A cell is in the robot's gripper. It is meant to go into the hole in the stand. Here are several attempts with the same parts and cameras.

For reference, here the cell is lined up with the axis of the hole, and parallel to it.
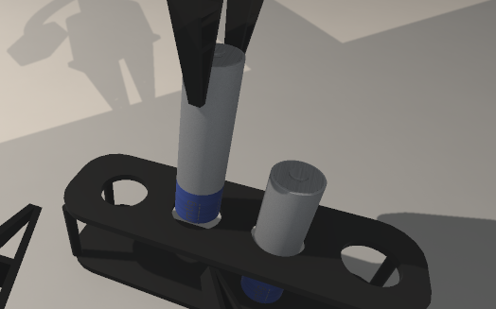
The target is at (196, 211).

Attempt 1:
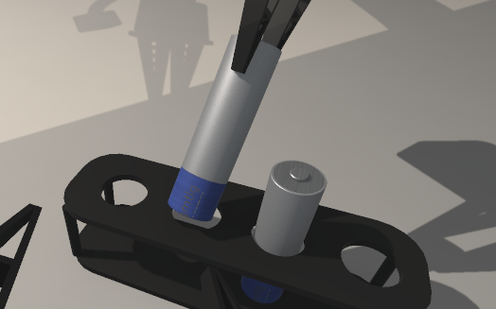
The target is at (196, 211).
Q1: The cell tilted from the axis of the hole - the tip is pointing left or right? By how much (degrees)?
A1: Left, 15 deg

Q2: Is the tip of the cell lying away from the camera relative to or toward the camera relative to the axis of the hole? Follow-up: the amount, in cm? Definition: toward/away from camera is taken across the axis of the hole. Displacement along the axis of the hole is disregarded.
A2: Toward, 0.7 cm
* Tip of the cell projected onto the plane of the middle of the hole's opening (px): (188, 222)
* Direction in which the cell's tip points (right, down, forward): [-0.33, 0.91, 0.26]
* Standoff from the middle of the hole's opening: 0.7 cm

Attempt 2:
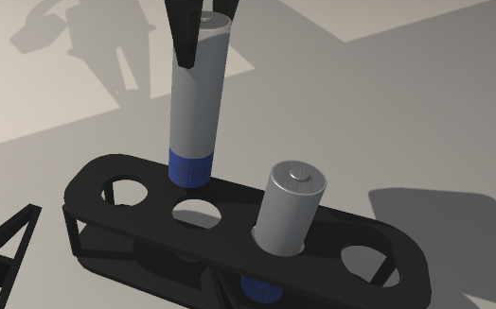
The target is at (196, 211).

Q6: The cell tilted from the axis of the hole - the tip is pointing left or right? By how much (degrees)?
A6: 0 deg

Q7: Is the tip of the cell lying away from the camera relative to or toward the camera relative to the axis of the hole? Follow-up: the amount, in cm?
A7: Away, 1.5 cm
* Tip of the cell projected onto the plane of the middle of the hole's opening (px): (188, 186)
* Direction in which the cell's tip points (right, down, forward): [0.00, 0.75, 0.67]
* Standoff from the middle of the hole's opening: 0.7 cm

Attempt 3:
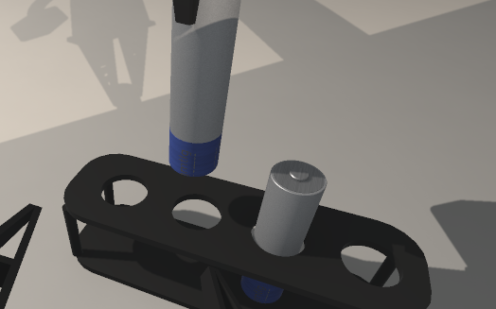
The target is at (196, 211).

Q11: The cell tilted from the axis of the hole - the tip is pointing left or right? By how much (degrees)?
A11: 0 deg

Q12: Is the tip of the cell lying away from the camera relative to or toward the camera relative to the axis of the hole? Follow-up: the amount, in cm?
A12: Away, 0.2 cm
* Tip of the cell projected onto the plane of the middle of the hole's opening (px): (189, 207)
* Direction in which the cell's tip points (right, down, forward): [0.01, 0.71, 0.70]
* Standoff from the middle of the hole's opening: 2.5 cm

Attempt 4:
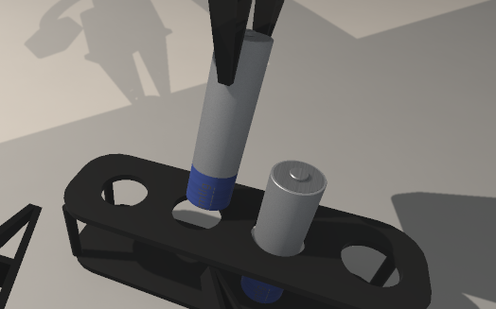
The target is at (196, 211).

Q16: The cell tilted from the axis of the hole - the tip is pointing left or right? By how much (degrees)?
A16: Left, 4 deg

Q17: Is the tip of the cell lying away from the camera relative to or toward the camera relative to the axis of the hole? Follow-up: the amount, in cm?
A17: Away, 0.5 cm
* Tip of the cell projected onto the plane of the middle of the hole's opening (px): (207, 204)
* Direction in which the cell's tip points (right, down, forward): [-0.11, 0.83, 0.55]
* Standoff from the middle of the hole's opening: 0.4 cm

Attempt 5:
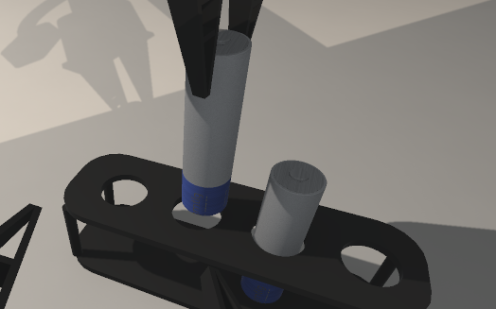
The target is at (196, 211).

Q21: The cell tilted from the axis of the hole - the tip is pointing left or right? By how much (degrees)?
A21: Right, 1 deg
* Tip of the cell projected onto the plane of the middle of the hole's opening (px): (202, 211)
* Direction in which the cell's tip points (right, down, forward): [0.03, 0.72, 0.70]
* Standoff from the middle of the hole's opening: 0.7 cm
